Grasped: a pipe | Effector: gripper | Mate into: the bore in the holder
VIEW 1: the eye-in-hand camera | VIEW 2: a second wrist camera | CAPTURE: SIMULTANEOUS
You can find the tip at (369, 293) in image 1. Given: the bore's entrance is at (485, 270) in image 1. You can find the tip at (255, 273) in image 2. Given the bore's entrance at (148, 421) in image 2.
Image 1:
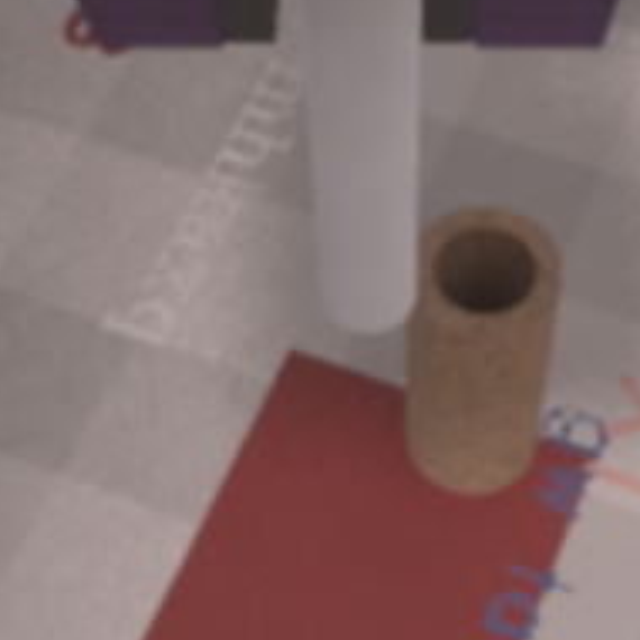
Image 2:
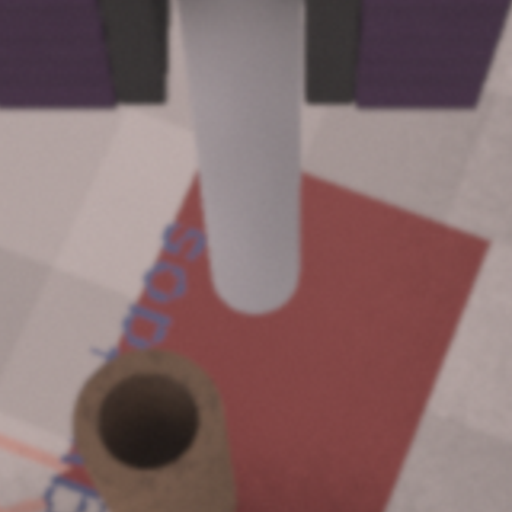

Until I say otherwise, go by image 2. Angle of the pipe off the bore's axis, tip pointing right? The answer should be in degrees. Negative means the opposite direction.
0.0
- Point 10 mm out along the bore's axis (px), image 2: (136, 384)
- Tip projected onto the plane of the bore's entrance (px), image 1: (371, 365)

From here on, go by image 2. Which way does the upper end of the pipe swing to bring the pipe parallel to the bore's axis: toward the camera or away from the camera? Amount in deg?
0.0°
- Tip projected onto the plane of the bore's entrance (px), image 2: (258, 319)

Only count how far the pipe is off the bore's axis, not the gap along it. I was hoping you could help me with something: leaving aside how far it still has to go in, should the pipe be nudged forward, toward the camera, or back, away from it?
forward

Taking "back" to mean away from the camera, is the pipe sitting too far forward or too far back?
too far back
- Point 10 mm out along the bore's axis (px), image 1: (490, 197)
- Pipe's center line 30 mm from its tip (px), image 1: (359, 7)
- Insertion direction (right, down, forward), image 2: [0.00, 0.26, 0.96]
